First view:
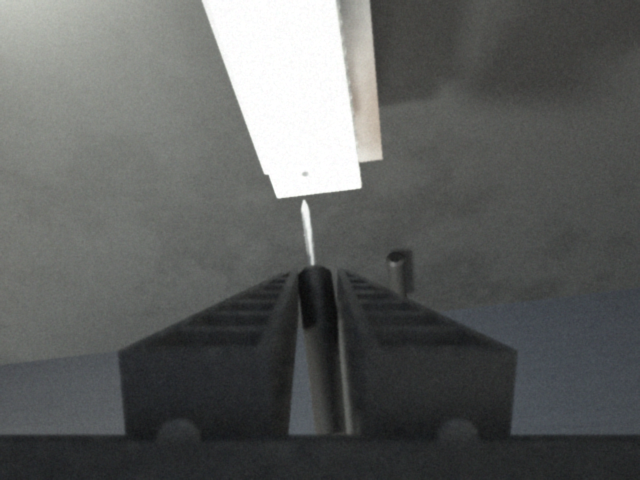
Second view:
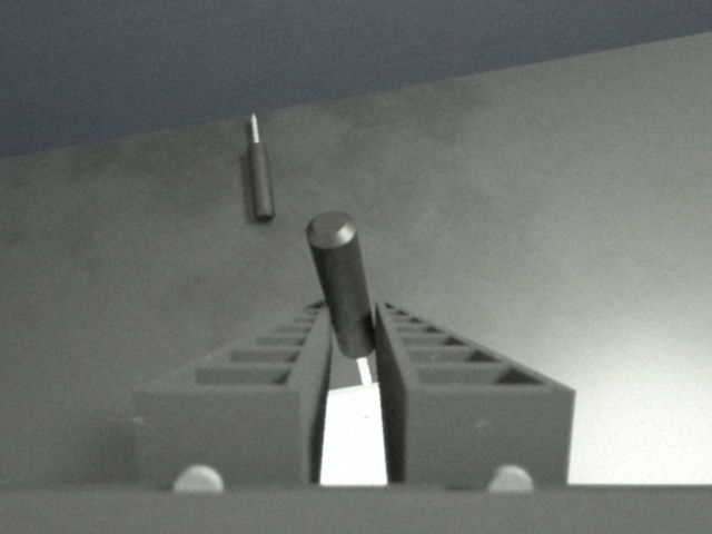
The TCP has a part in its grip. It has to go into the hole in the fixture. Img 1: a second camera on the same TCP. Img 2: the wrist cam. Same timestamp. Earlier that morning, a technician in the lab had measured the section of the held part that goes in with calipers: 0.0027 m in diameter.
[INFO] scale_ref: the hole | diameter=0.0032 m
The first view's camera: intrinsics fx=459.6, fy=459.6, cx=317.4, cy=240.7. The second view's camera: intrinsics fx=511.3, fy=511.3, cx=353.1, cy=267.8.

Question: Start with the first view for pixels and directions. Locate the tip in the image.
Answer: (303, 200)

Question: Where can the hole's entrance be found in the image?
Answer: (305, 174)

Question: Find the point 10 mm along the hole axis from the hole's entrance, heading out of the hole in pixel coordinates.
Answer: (304, 195)

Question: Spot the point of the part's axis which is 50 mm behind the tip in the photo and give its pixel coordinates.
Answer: (322, 337)

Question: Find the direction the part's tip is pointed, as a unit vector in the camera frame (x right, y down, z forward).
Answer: [-0.13, -0.87, 0.47]

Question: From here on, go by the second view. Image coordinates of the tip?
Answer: (368, 387)

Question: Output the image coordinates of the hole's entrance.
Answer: (366, 419)

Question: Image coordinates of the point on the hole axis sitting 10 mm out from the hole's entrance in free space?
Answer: (366, 411)

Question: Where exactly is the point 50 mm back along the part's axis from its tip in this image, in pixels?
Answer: (347, 301)

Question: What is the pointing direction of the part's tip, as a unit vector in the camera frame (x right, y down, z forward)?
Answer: [0.13, 0.63, 0.76]

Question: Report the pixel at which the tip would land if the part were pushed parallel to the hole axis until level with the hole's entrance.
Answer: (368, 389)

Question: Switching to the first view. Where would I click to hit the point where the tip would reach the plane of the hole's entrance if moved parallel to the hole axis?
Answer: (303, 195)

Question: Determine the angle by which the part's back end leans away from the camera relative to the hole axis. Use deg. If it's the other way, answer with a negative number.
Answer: 9

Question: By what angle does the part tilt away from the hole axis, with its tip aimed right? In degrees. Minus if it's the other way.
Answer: -8

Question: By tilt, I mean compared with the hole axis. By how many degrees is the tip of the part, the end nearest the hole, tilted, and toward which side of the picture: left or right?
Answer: 8° to the left

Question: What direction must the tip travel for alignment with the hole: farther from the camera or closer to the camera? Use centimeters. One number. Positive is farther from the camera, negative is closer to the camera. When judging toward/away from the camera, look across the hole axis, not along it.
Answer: -1.02

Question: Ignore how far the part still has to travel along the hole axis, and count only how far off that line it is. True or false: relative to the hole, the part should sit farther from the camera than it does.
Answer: False

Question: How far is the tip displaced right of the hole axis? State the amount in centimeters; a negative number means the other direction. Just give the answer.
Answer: -0.03
